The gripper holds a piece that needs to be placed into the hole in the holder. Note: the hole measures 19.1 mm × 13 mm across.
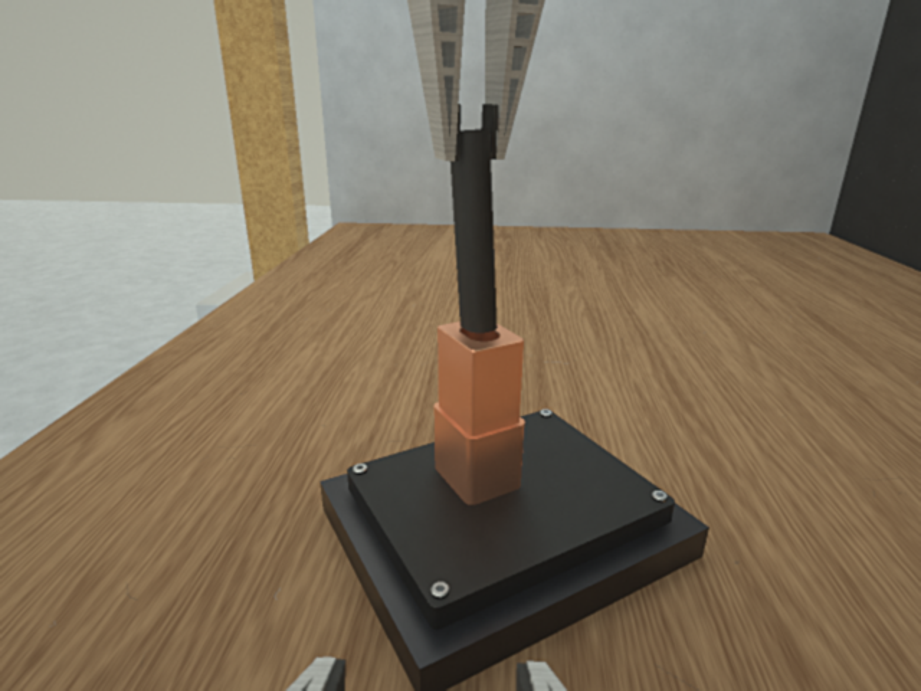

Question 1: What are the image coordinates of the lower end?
(478, 326)
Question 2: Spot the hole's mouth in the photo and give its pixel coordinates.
(479, 332)
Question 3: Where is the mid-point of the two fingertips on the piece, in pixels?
(470, 158)
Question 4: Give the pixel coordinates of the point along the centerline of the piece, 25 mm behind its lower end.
(475, 265)
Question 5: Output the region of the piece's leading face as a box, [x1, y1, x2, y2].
[459, 319, 497, 333]
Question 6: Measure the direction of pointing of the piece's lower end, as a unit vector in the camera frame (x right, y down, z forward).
[0.06, 0.94, 0.34]
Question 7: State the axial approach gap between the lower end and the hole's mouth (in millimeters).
2.4
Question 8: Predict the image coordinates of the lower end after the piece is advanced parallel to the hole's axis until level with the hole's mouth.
(478, 331)
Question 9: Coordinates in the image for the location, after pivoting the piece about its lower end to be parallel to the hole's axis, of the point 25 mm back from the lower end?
(479, 266)
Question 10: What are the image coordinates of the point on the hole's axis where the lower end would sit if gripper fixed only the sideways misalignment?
(479, 327)
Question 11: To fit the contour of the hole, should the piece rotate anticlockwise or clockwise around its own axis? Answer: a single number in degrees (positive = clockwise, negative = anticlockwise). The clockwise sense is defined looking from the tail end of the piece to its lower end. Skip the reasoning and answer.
-2
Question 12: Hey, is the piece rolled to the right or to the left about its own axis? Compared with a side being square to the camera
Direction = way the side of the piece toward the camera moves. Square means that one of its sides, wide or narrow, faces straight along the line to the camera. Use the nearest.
right
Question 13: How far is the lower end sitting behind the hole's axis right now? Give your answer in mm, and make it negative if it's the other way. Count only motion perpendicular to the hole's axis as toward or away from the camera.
0.9
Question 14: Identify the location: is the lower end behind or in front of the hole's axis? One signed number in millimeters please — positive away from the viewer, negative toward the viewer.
0.9
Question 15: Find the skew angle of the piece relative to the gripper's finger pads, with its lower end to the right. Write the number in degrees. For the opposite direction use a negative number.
2
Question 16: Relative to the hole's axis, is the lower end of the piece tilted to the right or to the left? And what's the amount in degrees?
4 degrees right
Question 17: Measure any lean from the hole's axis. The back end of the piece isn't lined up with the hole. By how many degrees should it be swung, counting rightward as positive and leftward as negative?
+4°
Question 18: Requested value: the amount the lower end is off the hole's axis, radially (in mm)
1.0
